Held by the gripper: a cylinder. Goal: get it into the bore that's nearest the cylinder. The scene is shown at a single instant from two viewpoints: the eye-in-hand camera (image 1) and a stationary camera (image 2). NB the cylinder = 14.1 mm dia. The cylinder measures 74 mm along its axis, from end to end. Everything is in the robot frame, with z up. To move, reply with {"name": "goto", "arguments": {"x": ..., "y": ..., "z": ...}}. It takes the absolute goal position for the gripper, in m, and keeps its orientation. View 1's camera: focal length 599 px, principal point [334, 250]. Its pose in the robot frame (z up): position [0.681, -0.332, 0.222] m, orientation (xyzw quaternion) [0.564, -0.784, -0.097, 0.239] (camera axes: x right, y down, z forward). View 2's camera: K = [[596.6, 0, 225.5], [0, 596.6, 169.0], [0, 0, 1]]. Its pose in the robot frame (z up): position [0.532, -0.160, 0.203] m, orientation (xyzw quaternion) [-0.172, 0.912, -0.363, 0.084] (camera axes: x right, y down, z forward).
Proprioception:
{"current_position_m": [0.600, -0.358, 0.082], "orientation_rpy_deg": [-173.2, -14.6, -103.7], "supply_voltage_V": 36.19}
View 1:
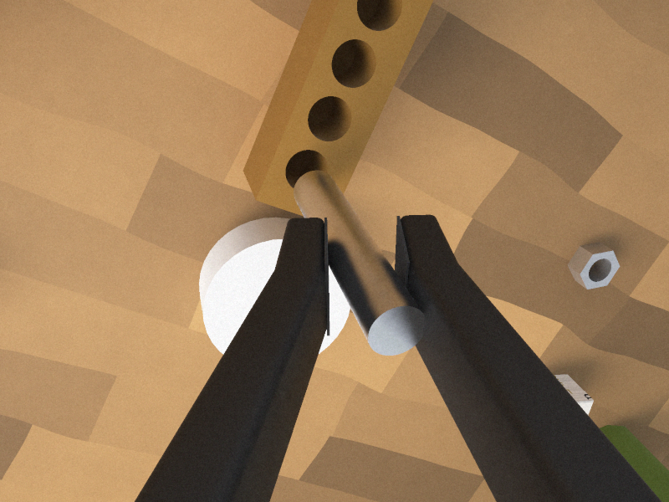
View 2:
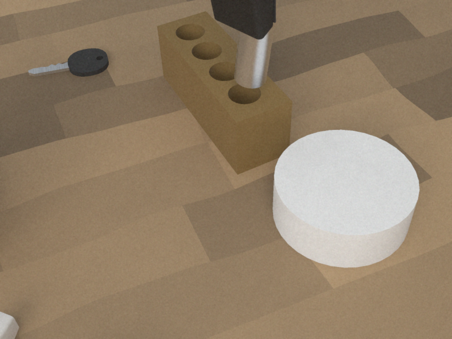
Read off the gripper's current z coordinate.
0.082 m
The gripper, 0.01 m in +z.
{"name": "goto", "arguments": {"x": 0.600, "y": -0.358, "z": 0.092}}
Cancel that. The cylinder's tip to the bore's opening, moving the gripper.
{"name": "goto", "arguments": {"x": 0.603, "y": -0.359, "z": 0.072}}
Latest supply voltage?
36.19 V
